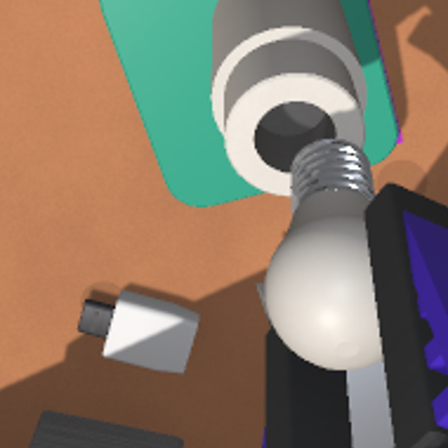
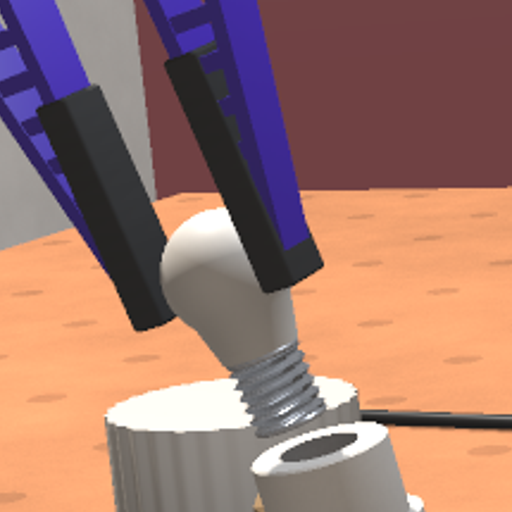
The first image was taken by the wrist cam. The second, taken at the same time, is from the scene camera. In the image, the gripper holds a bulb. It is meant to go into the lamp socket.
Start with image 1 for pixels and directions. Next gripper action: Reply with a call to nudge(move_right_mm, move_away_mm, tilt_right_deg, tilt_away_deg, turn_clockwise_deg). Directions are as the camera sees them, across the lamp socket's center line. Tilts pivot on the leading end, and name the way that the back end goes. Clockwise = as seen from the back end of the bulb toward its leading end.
nudge(-4.3, -2.8, 4, -7, 0)
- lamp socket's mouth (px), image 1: (295, 138)
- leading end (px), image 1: (330, 168)
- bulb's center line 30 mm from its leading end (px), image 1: (344, 322)
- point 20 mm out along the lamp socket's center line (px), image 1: (306, 211)
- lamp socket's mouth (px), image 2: (319, 446)
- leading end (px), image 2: (292, 423)
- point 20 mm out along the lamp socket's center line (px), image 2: (282, 323)
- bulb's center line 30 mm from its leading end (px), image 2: (212, 239)
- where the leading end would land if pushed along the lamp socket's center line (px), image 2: (303, 458)
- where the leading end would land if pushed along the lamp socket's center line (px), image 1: (326, 149)
